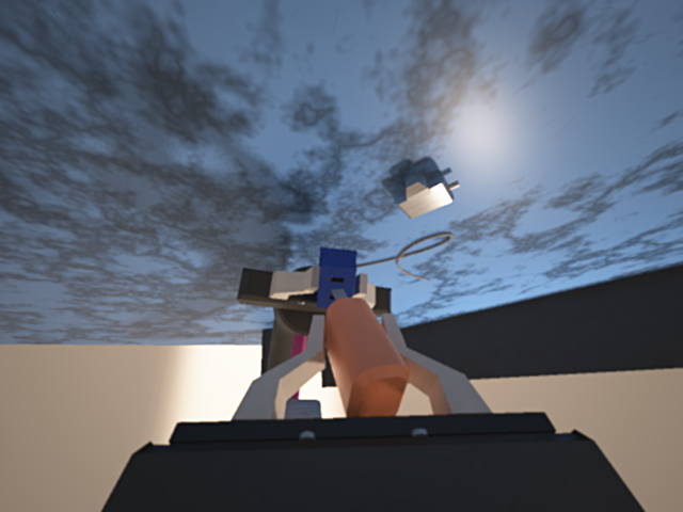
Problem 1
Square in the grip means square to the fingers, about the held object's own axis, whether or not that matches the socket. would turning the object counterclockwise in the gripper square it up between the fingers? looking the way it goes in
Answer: yes
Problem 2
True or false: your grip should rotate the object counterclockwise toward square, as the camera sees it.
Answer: True
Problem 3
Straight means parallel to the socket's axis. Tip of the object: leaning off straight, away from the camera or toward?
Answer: Toward
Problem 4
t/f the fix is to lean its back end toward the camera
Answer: true
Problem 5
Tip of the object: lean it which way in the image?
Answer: Right
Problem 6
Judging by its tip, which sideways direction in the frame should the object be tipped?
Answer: Right
